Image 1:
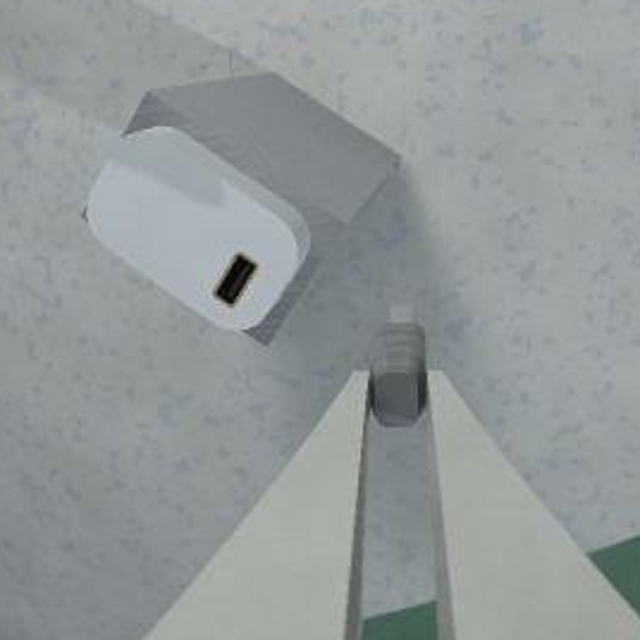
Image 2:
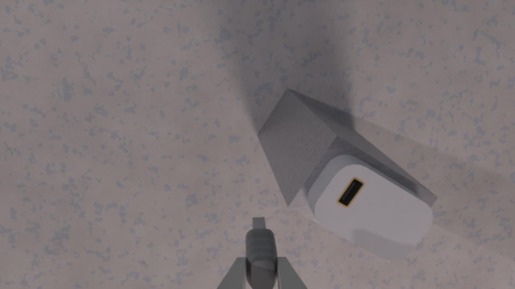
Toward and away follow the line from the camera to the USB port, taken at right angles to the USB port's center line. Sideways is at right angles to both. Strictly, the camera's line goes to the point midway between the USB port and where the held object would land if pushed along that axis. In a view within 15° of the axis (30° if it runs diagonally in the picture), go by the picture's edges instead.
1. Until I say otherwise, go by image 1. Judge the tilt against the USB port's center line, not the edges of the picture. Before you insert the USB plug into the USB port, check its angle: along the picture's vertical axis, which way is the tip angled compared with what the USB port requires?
Up
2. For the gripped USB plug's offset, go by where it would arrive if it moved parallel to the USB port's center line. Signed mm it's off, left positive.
-45.0 mm
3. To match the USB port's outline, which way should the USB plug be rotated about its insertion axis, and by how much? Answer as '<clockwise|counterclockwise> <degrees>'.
clockwise 33
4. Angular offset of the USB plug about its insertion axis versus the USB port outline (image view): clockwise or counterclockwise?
counterclockwise
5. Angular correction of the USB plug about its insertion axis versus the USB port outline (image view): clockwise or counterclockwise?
clockwise
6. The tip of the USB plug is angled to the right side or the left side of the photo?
It is angled to the left side.
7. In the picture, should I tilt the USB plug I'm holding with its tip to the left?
No
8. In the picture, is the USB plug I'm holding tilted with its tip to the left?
Yes
